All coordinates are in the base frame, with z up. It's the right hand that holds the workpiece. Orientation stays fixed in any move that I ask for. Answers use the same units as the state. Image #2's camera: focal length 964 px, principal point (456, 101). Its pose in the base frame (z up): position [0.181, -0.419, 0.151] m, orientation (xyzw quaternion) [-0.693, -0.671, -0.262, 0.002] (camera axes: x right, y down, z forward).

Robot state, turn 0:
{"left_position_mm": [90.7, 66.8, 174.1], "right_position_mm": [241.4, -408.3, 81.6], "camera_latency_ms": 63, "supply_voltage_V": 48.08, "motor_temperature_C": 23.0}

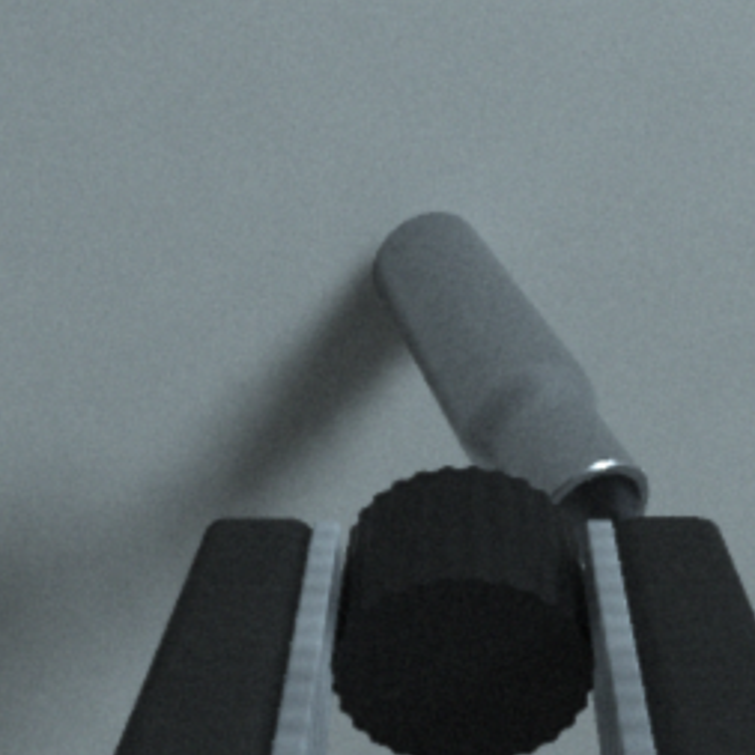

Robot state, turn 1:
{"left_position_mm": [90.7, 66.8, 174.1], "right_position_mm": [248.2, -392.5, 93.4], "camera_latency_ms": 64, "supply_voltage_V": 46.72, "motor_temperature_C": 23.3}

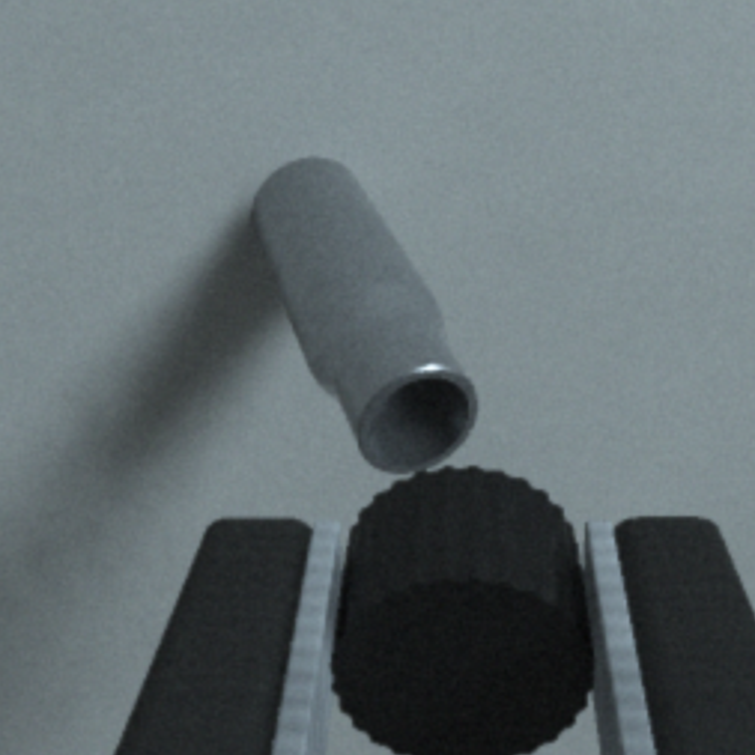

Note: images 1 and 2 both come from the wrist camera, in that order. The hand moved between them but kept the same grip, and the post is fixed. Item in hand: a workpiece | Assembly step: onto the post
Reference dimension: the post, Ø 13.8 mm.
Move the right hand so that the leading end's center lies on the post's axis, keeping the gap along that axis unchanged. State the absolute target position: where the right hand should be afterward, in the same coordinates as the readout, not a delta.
[248.2, -390.1, 93.4]
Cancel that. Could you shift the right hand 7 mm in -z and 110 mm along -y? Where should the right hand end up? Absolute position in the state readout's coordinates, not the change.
[248.2, -502.5, 86.4]
